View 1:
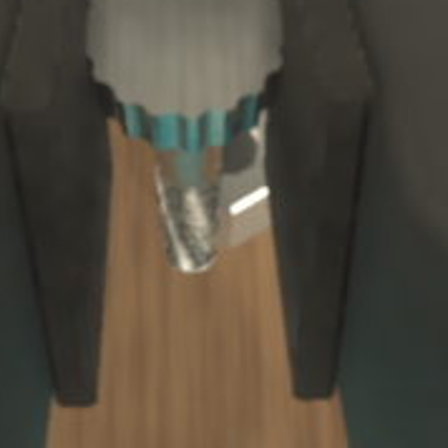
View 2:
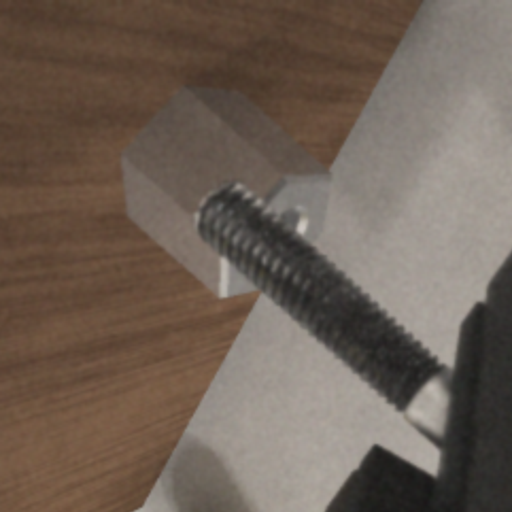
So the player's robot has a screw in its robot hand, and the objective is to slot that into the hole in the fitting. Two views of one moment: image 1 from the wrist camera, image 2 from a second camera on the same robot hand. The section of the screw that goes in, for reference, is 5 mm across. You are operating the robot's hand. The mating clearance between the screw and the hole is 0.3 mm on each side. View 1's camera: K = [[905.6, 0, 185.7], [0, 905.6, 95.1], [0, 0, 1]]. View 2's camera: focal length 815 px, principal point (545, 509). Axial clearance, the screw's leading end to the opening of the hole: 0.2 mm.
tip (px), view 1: (190, 248)
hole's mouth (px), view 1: (229, 145)
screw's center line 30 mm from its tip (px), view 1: (186, 86)
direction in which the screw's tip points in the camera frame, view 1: [0.01, 0.49, 0.87]
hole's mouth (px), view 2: (279, 239)
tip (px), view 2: (218, 207)
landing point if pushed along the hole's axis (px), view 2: (217, 205)
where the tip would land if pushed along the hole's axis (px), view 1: (190, 248)

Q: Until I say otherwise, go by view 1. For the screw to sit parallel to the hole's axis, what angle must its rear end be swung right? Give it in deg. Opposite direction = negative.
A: 0

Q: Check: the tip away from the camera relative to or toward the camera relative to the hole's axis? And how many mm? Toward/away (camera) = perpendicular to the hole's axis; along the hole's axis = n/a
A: toward, 11 mm

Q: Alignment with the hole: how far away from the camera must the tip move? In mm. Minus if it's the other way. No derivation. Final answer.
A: 11

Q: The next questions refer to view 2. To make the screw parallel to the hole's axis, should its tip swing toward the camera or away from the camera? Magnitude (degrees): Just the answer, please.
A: 0 deg
